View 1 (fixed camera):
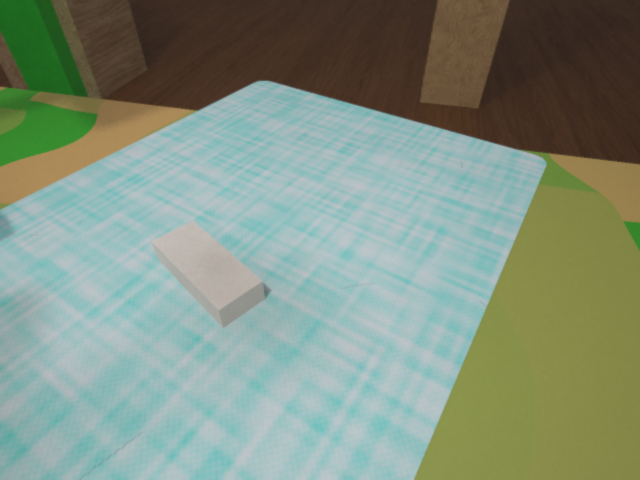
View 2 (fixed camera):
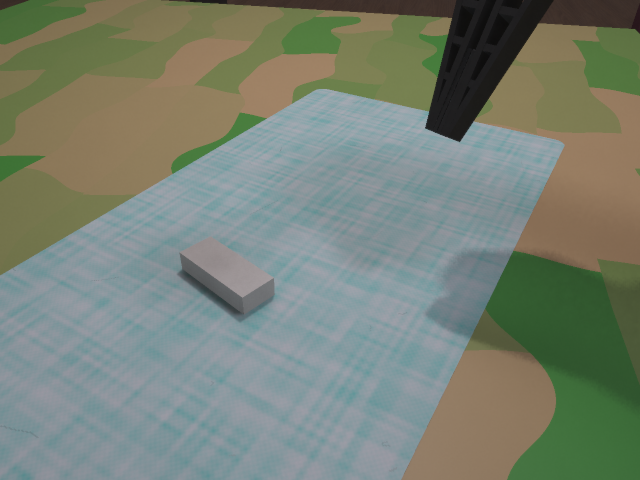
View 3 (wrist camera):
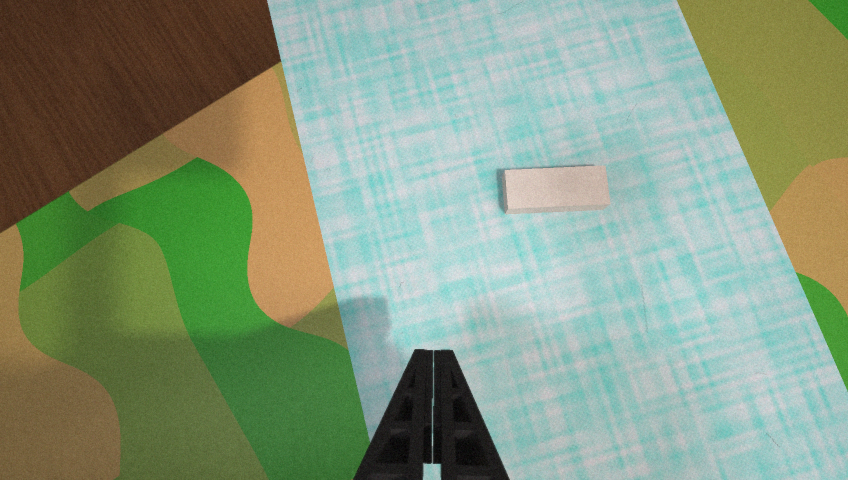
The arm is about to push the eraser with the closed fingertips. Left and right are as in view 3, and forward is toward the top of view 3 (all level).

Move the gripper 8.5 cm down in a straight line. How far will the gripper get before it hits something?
About 7.9 cm
